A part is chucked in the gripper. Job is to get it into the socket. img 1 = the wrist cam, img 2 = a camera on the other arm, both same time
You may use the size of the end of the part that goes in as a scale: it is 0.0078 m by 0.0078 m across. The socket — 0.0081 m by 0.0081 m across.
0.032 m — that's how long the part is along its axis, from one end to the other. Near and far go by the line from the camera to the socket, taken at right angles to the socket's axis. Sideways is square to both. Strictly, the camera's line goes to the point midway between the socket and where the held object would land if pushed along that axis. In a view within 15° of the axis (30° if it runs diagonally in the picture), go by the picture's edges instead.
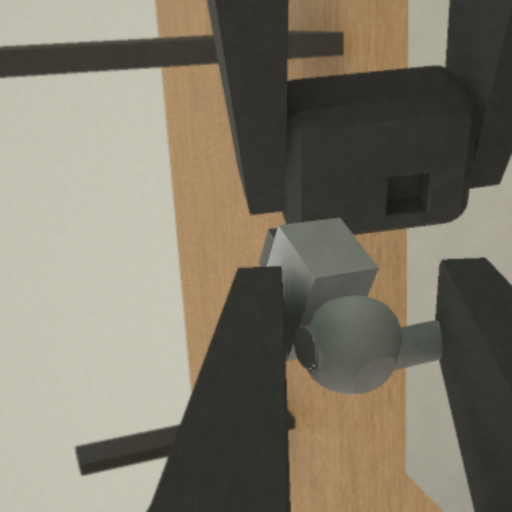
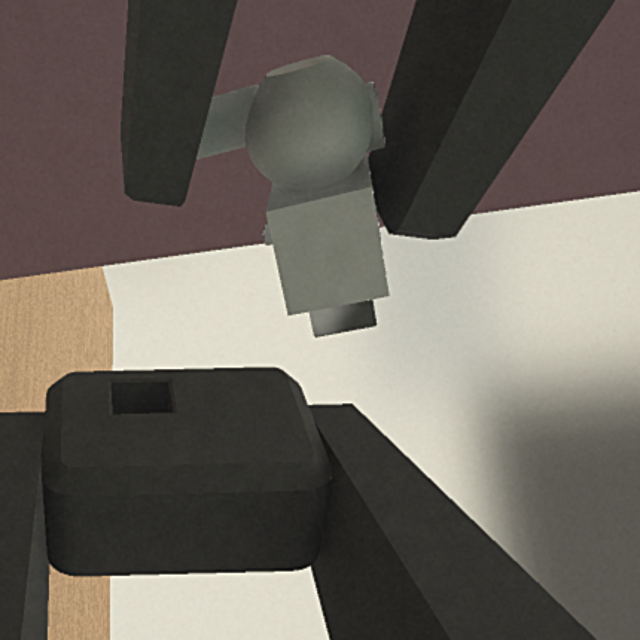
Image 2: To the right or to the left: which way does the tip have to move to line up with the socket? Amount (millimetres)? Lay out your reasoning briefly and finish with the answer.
Tip at (345,321), socket at (141,395)
Gap along the axis ≈ 10.6 mm
Pushed straight in, it lands at (334,390)
Its miss has a component of 191.6 px to the right
Scale that way ≈ 7.42 px/mm
Offset = 191.6 / 7.42 = 25.8 mm
=> left, 25.8 mm
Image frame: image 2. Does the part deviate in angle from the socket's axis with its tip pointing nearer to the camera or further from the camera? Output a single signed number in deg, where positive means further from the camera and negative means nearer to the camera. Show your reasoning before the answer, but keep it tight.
If it were straight, the part would be seen about 63° from end-on
It's seen about 69° from end-on
Its rear end leans 69 - 63 = 6° further from the camera, so its tip points nearer to the camera
=> -6
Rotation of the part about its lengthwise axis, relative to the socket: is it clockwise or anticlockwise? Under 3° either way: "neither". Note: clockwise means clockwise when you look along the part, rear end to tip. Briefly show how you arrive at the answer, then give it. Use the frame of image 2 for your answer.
Across its tip, its midline runs from (314,327) to (376,315)
Matched to the socket, that would run from (315,329) to (375,313)
So it's rolled about 13° clockwise
=> clockwise
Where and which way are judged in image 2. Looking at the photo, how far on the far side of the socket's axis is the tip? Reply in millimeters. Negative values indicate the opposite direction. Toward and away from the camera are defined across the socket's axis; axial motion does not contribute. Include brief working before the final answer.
Image 2: tip at (345,321), socket at (141,395)
Image 1: tip at (282,243), socket at (408,195)
Let g be the gap along the axis, d the offset away from image 2's camera, and s the offset to the right in image 2
s ≈ 25.8 mm
In image 2 it looks 9.8 mm out along the axis: 0.84 g + 0.54 d - 0.07 s = 9.8
In image 1 it looks -22.9 mm across the axis (right is positive): -0.64 d - 0.77 s = -22.9
Solving: g = 10.8 mm, d = 4.7 mm
=> 4.7
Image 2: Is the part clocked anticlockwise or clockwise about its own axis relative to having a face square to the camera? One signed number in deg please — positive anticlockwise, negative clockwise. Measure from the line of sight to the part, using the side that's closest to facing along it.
-3
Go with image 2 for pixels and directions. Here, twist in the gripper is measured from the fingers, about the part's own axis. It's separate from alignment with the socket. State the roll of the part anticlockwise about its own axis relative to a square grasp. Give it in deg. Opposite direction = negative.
-17
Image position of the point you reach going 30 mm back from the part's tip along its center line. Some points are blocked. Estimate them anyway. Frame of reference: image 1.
(367,367)
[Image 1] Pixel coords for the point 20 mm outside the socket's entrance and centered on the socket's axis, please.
(443,254)
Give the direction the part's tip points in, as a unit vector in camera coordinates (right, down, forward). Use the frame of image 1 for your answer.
[-0.44, -0.67, 0.59]
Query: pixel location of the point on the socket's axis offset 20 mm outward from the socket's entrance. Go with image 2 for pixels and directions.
(142,258)
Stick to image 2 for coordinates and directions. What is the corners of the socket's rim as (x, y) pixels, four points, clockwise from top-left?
(110,380), (168,378), (173,411), (112,412)
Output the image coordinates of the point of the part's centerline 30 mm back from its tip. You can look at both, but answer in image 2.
(300,81)
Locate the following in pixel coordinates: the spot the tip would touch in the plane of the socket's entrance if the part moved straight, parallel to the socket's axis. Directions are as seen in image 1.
(271,211)
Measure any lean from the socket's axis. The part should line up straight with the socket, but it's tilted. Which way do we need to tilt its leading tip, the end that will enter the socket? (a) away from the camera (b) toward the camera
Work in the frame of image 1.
a
